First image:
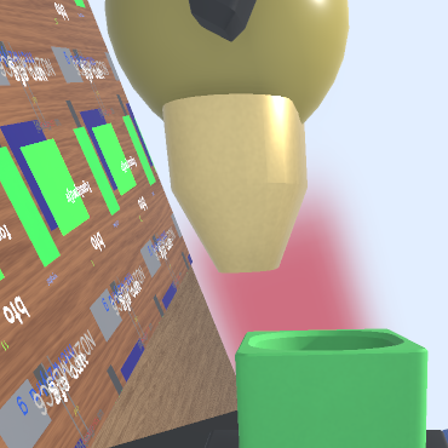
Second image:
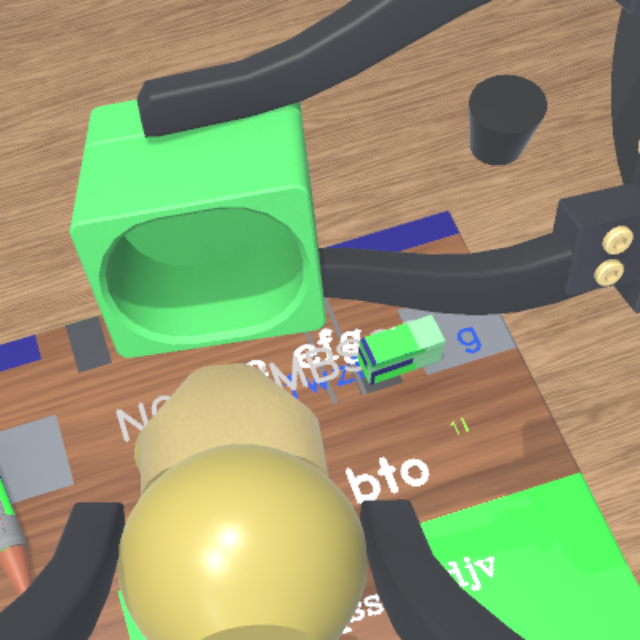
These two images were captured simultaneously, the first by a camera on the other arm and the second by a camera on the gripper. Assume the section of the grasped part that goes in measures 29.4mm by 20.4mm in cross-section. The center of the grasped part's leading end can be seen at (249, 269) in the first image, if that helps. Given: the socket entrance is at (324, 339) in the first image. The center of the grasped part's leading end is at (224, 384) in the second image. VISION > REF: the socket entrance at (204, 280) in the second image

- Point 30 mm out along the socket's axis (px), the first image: (321, 157)
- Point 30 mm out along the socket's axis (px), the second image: (201, 410)
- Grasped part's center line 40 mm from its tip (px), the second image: (244, 585)
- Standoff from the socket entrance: 12.1 mm
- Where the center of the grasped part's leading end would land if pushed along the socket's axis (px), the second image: (224, 336)
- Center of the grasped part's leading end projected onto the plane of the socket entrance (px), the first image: (252, 341)
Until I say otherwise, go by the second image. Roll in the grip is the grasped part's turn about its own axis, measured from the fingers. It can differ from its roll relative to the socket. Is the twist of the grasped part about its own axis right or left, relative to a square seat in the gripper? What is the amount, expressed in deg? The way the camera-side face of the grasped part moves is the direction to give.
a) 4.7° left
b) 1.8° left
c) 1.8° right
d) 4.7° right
b
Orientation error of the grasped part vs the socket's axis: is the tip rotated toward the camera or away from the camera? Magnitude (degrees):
Toward, 1.1°
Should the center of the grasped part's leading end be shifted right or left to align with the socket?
Left
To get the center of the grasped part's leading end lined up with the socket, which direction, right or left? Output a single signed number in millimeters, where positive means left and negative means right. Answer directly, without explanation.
3.6
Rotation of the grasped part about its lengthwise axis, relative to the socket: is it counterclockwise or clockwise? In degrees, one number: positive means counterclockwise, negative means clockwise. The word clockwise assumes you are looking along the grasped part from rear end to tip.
-8.2
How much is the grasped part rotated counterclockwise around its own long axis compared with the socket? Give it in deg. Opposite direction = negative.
-8.2
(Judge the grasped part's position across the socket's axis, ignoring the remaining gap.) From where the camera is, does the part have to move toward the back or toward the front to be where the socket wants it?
front
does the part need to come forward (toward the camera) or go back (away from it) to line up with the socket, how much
forward, 12.2 mm
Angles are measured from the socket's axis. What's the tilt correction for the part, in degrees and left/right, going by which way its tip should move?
4.1° right
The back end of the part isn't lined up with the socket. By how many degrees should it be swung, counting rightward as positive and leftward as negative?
-4.1°
